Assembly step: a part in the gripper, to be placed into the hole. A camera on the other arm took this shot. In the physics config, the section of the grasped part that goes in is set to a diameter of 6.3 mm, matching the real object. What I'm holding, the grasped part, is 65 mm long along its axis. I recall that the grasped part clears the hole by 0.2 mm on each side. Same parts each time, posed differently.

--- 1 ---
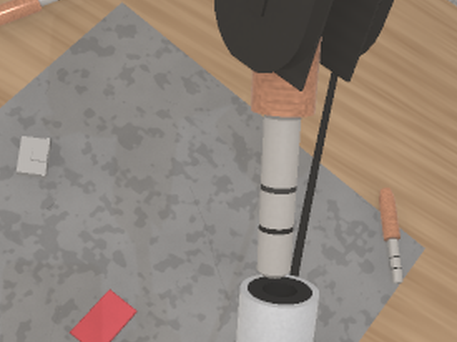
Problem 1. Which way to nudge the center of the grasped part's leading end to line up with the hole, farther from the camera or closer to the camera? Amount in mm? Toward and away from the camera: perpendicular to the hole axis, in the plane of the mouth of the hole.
Farther, 1 mm
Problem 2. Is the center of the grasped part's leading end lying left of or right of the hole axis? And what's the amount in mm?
Left, 2 mm
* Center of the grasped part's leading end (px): (273, 273)
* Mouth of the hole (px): (279, 289)
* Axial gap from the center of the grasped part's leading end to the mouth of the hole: 4 mm

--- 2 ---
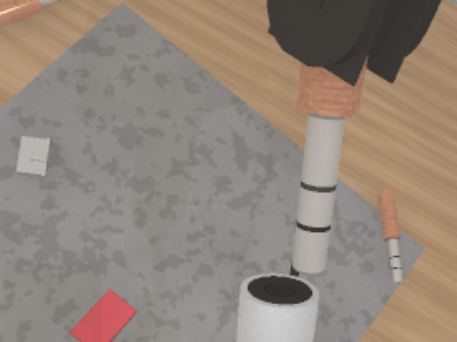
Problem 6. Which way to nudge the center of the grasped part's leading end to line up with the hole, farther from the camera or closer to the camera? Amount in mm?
Closer, 1 mm
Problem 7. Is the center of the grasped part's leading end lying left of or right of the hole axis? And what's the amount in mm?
Right, 5 mm
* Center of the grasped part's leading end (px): (307, 270)
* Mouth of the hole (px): (279, 289)
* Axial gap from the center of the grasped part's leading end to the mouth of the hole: 4 mm

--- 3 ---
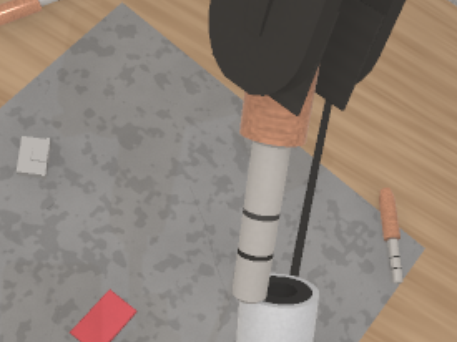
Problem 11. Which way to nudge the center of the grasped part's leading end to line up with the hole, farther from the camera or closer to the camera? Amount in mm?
Farther, 6 mm
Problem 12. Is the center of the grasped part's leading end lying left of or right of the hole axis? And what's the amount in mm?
Left, 6 mm
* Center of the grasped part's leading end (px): (248, 298)
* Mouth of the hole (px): (279, 289)
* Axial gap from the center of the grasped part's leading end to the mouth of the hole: 0 mm
